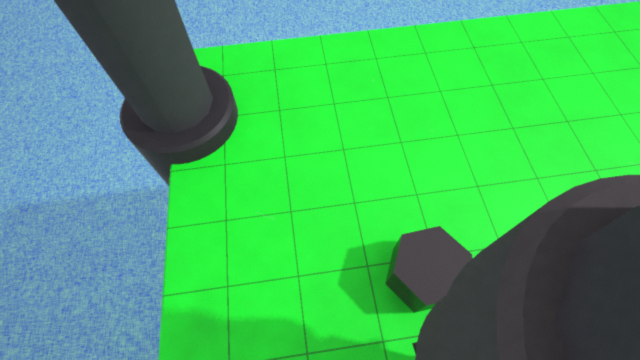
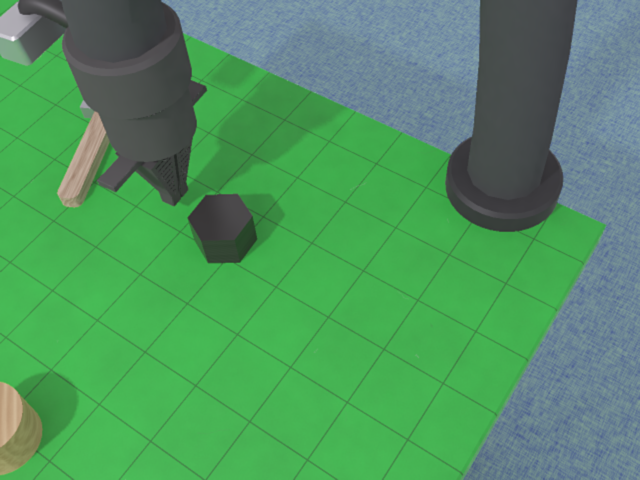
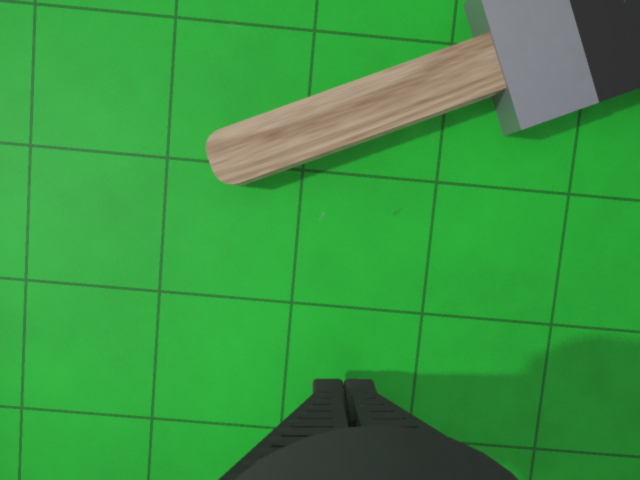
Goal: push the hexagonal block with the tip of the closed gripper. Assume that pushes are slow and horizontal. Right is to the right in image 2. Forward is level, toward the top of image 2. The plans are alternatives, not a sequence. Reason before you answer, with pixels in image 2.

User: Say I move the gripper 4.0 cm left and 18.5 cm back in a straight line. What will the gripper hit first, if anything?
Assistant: Path of the gripper's tip: (175, 195) to (85, 417)
Height above the table: 1.2 cm to 1.2 cm
Nothing is in the way.
Answer: Nothing

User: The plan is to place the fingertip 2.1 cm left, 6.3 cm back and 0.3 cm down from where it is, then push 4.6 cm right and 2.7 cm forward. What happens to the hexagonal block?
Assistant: Center of mass: (222, 228)
Path: (140, 263) to (203, 233)
Looking along the push, its line passes 0.9 cm left of the center of mass.
Pushing on the left turns it clockwise.
Answer: It slides, and turns clockwise by about 25° (seen from above).
